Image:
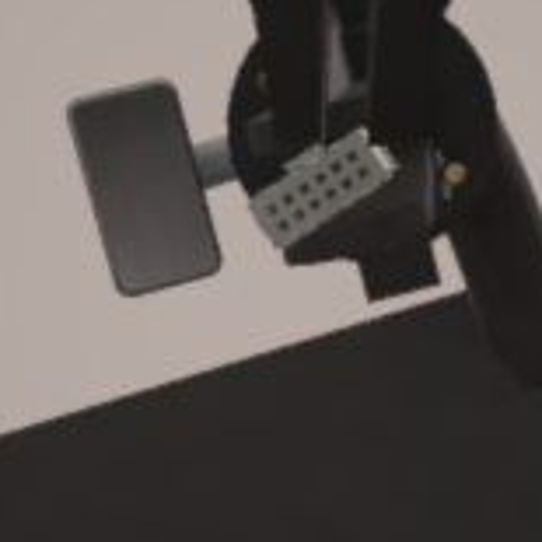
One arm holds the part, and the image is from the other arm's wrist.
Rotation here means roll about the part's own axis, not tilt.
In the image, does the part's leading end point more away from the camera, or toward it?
toward
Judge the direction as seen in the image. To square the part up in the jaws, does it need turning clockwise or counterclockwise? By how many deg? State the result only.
clockwise, 19°
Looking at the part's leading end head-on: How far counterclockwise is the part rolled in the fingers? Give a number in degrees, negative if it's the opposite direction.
19
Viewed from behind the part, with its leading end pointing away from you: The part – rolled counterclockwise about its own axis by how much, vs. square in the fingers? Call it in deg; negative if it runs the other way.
-19
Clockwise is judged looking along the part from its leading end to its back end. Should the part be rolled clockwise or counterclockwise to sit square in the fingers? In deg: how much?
clockwise, 19°
